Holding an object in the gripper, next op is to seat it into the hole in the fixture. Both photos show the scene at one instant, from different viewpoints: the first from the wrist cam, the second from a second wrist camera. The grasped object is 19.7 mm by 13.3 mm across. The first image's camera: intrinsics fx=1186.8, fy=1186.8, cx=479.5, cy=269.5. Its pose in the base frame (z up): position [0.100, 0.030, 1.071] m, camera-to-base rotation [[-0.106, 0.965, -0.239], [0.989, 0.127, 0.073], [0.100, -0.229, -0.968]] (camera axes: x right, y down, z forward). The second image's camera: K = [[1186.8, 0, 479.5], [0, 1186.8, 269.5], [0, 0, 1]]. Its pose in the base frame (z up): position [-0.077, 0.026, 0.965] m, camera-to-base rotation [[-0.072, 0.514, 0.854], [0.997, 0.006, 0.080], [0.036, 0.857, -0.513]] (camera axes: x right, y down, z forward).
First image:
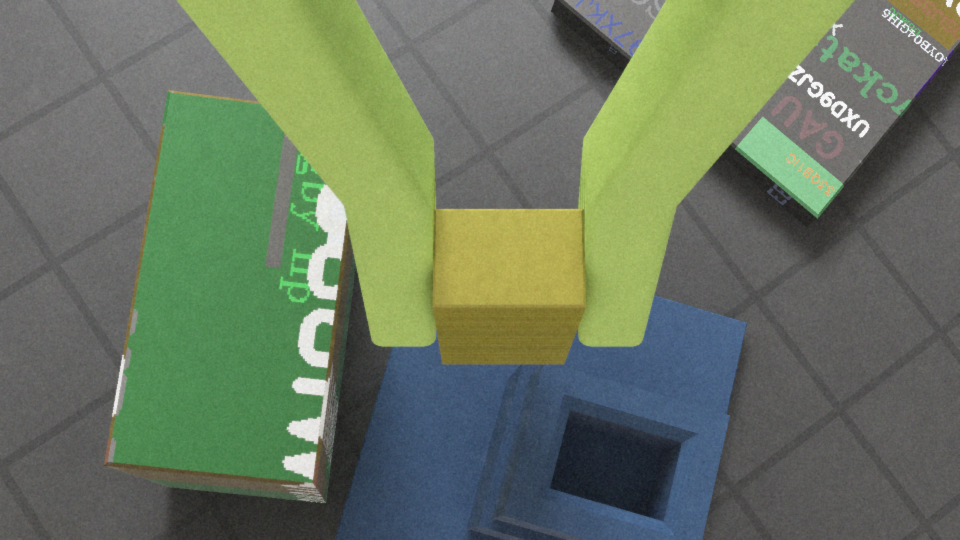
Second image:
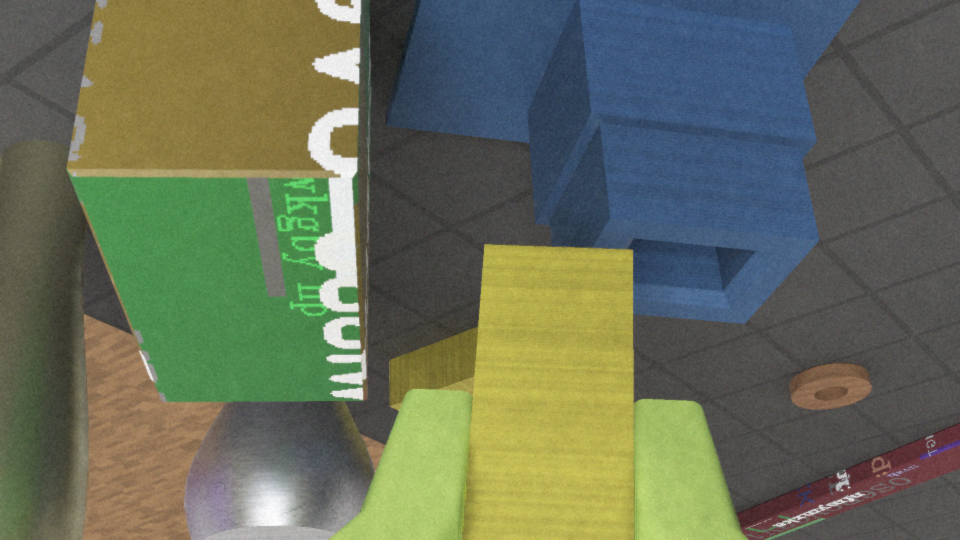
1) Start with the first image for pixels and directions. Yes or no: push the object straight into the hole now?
No. Swing the object's back end 6 degrees right, pivoting on its tip. Turn it 15 degrees clockwise, as seen from its back end. Move the object 21 mm right and 22 mm down in the image. Then guide it straight in.
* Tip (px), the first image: x=503, y=324
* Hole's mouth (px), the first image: x=619, y=464
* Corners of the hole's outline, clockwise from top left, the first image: x=571, y=408, x=685, y=441, x=666, y=521, x=551, y=487
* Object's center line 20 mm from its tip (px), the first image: x=505, y=296
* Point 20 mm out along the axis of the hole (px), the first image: x=646, y=455
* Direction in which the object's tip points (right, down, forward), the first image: [0.00, 0.25, 0.97]
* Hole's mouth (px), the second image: x=682, y=275
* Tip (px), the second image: x=557, y=271
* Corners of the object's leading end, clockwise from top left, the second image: x=484, y=242, x=632, y=247, x=625, y=299, x=487, y=293
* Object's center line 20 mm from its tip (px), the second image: x=552, y=403
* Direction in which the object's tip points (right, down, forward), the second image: [0.07, -0.84, 0.53]
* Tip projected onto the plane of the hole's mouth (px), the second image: x=551, y=204
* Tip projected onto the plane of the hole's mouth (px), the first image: x=495, y=336
